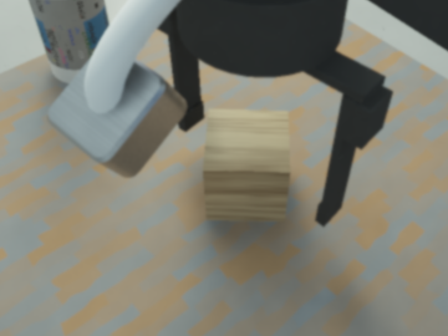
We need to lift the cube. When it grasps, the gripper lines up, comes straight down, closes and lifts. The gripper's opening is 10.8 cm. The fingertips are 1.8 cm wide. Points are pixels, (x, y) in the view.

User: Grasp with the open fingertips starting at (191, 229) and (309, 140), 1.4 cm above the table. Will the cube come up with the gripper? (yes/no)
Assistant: yes
